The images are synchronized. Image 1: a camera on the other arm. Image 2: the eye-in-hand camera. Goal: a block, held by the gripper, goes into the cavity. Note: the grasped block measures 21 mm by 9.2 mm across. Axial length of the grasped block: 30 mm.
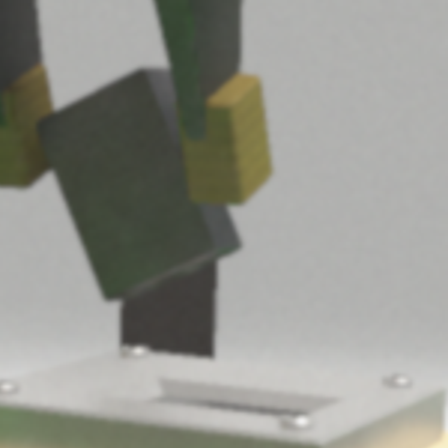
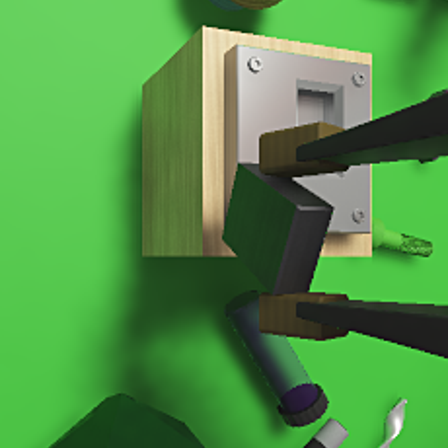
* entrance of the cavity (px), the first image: (223, 397)
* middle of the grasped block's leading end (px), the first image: (174, 276)
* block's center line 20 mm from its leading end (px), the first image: (126, 155)
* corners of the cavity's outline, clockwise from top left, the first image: (118, 394), (163, 380), (327, 399), (288, 414)
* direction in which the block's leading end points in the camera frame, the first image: [0.37, 0.93, -0.04]
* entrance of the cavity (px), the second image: (320, 129)
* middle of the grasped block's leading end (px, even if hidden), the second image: (244, 201)
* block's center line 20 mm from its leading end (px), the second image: (281, 233)
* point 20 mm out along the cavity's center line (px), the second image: (366, 113)
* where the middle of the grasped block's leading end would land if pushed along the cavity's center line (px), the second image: (225, 205)
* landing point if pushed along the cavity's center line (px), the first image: (172, 350)
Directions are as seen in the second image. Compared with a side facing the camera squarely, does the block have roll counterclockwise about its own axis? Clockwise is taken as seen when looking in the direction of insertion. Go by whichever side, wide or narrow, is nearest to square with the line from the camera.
yes
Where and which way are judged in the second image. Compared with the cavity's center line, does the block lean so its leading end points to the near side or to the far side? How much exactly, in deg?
9 degrees to the far side
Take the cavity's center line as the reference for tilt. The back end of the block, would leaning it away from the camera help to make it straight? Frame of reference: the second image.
Yes
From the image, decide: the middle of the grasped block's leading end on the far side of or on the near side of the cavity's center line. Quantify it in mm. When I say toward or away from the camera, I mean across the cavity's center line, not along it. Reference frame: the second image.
37.2 mm to the near side
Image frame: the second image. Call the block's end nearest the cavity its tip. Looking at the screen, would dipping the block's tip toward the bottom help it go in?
Yes
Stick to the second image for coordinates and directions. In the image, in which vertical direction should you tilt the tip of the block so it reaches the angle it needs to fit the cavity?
Down
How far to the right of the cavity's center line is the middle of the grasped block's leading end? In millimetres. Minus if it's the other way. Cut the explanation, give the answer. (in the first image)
-7.4
